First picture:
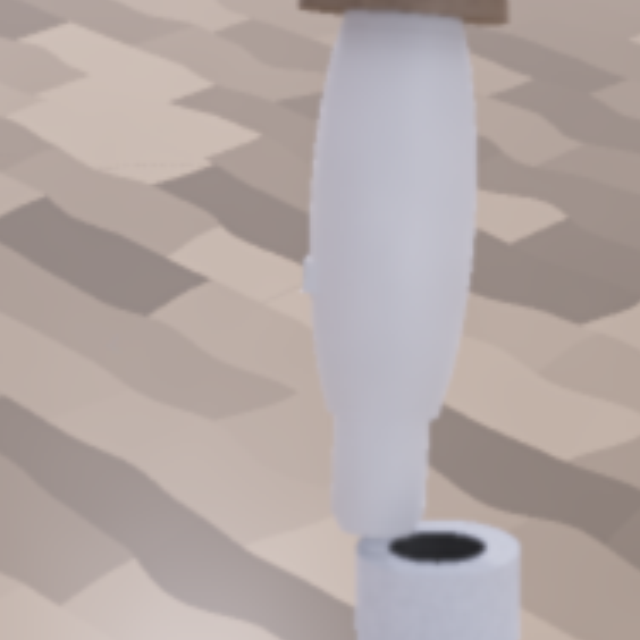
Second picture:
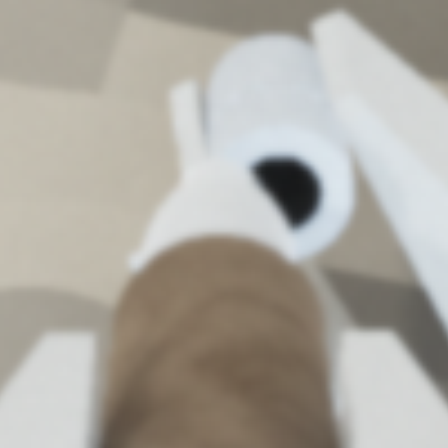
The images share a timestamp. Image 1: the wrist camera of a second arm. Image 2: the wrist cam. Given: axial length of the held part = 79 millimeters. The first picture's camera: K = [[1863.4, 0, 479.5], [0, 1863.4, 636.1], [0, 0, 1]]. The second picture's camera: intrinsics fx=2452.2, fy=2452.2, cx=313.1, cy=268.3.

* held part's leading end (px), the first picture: [376, 529]
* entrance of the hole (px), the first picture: [437, 546]
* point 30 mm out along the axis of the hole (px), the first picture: [437, 144]
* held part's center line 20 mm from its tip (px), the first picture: [390, 267]
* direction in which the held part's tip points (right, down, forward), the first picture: [-0.07, 0.96, 0.27]
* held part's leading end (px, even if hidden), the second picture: [218, 195]
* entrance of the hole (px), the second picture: [280, 194]
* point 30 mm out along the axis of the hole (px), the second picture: [289, 349]
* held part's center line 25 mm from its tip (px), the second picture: [218, 281]
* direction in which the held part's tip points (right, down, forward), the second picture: [-0.04, -0.29, 0.96]
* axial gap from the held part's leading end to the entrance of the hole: 0.5 mm
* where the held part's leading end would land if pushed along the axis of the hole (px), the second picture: [218, 192]
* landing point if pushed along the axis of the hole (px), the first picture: [376, 535]
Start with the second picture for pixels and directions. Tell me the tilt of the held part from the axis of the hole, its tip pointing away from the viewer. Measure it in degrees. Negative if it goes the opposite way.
8
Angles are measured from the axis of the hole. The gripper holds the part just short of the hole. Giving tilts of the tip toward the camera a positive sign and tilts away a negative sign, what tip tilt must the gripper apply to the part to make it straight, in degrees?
+8°
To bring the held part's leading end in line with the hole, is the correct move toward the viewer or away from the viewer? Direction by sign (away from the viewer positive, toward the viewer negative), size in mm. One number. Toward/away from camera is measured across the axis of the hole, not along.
0.3
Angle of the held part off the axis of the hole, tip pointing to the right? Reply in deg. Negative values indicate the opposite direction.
0
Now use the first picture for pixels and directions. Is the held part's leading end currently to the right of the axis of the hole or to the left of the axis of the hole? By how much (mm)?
left, 4.7 mm
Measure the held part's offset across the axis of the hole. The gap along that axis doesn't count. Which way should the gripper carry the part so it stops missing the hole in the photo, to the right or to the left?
It should carry it to the right.
